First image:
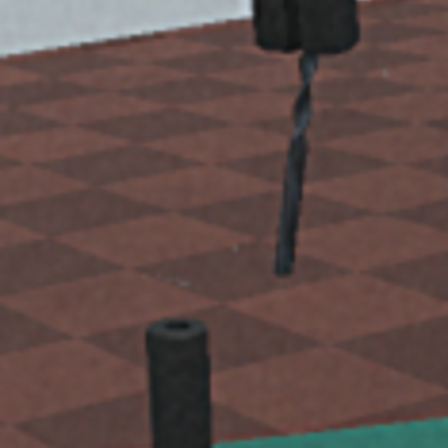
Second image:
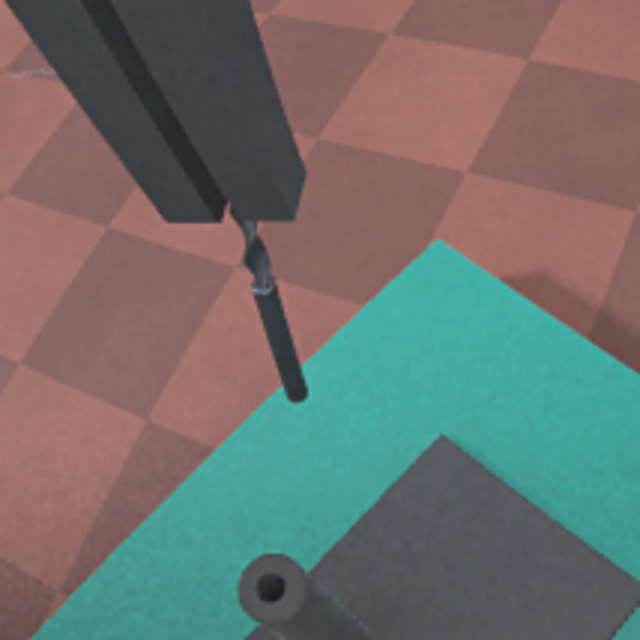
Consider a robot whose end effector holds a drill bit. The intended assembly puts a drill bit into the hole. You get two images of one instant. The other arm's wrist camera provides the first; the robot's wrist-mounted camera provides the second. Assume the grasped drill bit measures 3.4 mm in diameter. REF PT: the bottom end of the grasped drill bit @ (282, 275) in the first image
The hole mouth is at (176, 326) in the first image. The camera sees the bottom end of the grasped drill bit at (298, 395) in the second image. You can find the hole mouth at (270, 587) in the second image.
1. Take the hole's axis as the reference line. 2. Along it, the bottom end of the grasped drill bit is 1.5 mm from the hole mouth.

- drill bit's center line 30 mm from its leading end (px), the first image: (303, 102)
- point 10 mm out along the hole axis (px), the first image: (174, 267)
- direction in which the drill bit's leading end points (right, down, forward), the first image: [-0.10, 0.98, 0.15]
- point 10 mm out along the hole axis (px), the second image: (244, 565)
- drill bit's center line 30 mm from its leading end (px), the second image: (253, 249)
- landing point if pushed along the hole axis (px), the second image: (301, 400)
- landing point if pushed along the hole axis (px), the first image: (282, 283)
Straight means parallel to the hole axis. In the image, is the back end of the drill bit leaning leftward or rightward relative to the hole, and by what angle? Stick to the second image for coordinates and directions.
Rightward, 4°
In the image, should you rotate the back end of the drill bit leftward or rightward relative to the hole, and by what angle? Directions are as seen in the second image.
Leftward, 4°
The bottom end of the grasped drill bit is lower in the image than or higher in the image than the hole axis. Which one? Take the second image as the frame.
higher
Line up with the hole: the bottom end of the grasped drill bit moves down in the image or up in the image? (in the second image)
down
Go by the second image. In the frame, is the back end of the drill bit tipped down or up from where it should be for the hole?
up
